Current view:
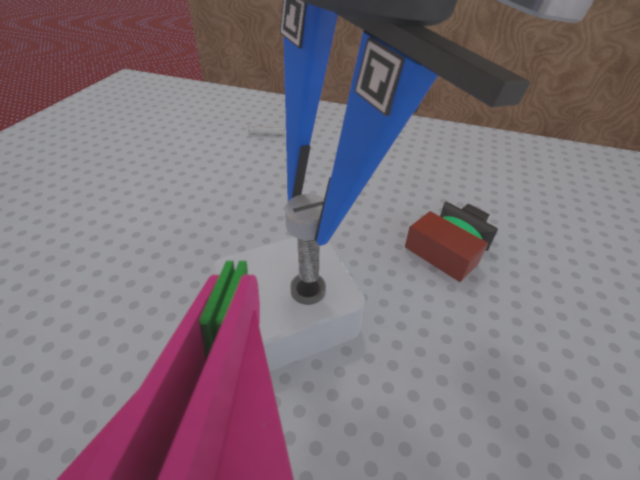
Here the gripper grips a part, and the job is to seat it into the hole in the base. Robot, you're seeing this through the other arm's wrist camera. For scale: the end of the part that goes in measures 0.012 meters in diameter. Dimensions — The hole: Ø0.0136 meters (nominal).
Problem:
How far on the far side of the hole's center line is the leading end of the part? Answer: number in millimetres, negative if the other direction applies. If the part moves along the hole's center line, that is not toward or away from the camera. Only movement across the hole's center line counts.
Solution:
+4
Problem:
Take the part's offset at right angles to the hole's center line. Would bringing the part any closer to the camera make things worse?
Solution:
No
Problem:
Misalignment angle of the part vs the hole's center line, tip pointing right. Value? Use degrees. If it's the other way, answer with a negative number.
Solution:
0
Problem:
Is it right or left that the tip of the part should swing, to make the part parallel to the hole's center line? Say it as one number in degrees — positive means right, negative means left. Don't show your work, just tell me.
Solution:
0
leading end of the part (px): (308, 274)
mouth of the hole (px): (308, 285)
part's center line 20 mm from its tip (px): (308, 250)
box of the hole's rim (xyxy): [296, 276, 320, 295]
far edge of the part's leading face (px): (308, 267)
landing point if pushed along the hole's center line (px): (308, 280)
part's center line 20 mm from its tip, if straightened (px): (308, 250)
